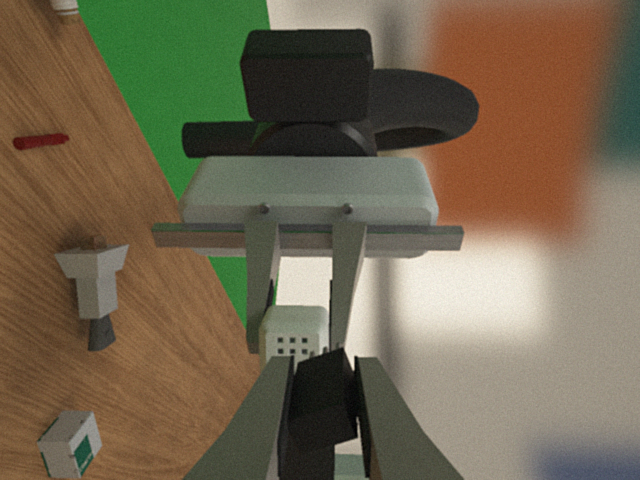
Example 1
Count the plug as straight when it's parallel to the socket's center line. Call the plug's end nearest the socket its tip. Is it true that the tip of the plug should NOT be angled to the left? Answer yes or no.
no

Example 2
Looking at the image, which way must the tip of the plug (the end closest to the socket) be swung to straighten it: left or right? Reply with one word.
left

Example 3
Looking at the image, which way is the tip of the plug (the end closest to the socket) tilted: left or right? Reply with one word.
right

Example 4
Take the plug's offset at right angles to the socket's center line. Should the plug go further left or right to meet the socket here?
left

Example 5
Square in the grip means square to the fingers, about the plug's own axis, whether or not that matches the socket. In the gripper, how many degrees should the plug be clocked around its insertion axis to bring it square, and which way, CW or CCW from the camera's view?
21.7° CW

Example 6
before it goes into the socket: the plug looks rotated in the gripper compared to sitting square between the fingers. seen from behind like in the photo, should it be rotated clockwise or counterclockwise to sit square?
clockwise

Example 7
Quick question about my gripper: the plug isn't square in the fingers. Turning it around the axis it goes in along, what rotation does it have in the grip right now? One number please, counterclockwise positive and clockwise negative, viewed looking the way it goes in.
21.7°

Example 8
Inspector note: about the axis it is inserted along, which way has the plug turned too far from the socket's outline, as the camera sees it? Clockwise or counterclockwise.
counterclockwise

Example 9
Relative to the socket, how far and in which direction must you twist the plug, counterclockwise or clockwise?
Twist it 21.8° clockwise.

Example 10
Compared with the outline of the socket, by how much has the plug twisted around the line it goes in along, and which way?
Anticlockwise, 21.8°.

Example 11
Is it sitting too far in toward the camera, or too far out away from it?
Too far in toward the camera

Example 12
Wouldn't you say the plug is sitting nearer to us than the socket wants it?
Yes
